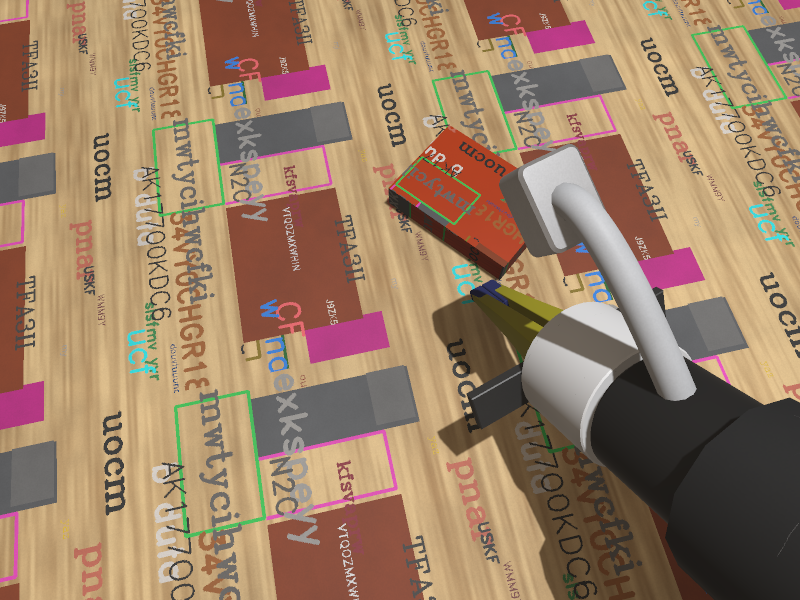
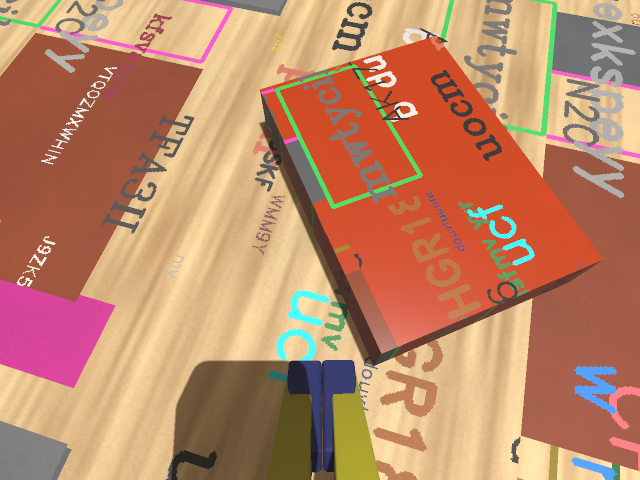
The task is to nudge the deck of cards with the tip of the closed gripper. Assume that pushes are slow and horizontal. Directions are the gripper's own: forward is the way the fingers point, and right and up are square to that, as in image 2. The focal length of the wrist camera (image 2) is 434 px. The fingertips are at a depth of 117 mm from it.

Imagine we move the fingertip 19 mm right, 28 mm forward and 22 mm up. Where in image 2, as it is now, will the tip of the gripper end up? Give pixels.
(382, 249)

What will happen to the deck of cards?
It slides, and turns counterclockwise by about 20° (seen from above).

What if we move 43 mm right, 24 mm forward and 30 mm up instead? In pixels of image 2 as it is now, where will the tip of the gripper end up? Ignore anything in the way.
(470, 230)

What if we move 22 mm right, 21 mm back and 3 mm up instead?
(420, 428)

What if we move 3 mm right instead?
(331, 369)
